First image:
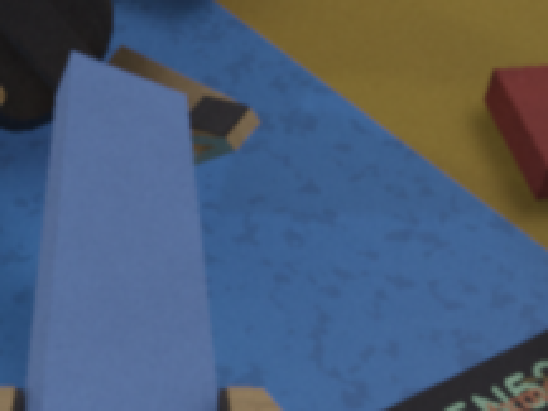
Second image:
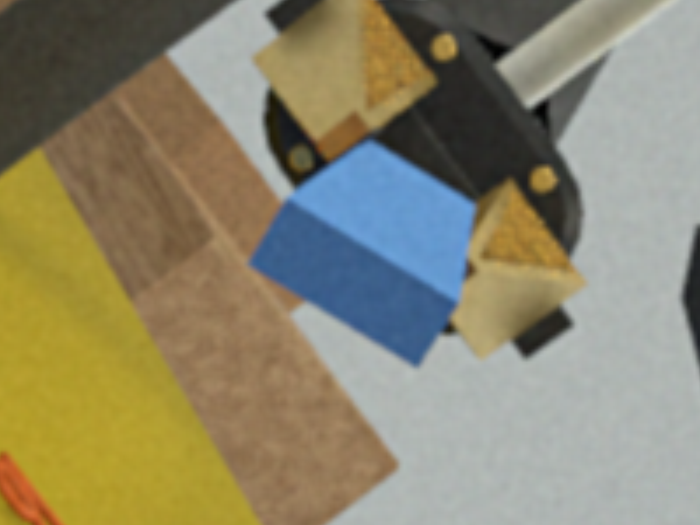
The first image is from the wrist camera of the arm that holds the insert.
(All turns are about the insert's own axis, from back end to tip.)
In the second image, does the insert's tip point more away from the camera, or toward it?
Toward

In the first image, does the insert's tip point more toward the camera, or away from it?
Away

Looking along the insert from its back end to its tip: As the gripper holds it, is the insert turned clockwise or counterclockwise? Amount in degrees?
Clockwise, 21°

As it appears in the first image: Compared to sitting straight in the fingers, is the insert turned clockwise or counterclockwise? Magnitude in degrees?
Clockwise, 21°
